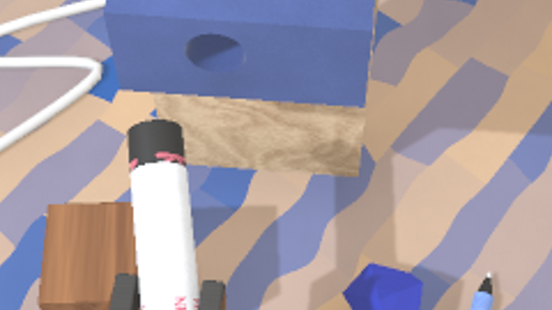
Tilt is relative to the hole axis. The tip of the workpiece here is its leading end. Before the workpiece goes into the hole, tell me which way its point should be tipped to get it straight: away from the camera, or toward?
Away

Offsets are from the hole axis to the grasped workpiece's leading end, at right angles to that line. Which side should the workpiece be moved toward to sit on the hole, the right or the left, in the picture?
right

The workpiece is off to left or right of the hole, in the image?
Left

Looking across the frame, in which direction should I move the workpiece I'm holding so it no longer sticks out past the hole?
To the right.

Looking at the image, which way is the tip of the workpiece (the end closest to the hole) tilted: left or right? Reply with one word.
left

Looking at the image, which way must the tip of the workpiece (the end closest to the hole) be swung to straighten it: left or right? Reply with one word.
right

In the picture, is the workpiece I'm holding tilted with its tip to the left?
Yes

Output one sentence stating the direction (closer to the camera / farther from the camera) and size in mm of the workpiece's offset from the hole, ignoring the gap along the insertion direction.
The workpiece is 39.2 mm farther from the camera.

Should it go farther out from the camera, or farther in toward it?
Farther in toward the camera, 39.2 mm.
